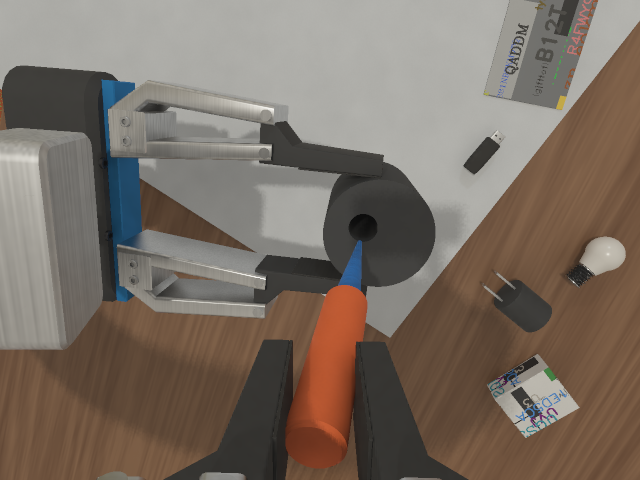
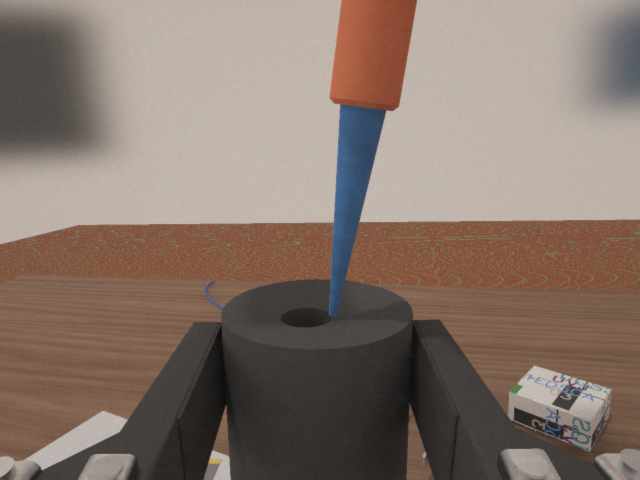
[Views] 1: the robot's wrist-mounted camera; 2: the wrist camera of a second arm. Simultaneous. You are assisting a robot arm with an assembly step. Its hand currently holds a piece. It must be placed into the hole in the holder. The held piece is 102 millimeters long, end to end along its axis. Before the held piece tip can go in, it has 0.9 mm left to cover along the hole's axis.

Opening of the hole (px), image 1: [363, 228]
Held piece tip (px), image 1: [359, 242]
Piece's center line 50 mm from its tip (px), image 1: [344, 308]
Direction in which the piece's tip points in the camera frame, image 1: [0.18, -0.41, 0.89]
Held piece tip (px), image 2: [332, 314]
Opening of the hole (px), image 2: [306, 317]
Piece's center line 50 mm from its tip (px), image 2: [366, 87]
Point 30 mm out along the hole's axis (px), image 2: [304, 188]
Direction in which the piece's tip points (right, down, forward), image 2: [-0.12, 0.95, 0.30]
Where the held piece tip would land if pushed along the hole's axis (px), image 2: [332, 318]
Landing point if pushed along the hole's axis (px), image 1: [359, 241]
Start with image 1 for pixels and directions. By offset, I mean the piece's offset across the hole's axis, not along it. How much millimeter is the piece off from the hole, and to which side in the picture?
2 mm to the left
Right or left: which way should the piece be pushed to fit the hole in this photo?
It should be pushed to the right.
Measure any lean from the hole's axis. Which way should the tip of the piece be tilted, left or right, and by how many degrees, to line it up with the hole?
Left, 7 degrees
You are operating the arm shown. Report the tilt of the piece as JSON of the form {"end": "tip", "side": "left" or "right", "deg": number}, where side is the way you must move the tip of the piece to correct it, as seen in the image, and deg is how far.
{"end": "tip", "side": "left", "deg": 7}
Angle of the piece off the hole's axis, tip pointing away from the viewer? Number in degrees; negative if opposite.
-6
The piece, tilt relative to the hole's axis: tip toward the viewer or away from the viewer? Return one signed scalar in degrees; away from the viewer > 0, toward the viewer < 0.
-6
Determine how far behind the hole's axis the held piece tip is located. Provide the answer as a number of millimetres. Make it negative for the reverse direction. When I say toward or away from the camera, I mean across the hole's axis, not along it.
6
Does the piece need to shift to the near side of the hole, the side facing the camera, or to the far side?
near
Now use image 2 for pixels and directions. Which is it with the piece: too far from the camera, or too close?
Too close to the camera, 1 mm.
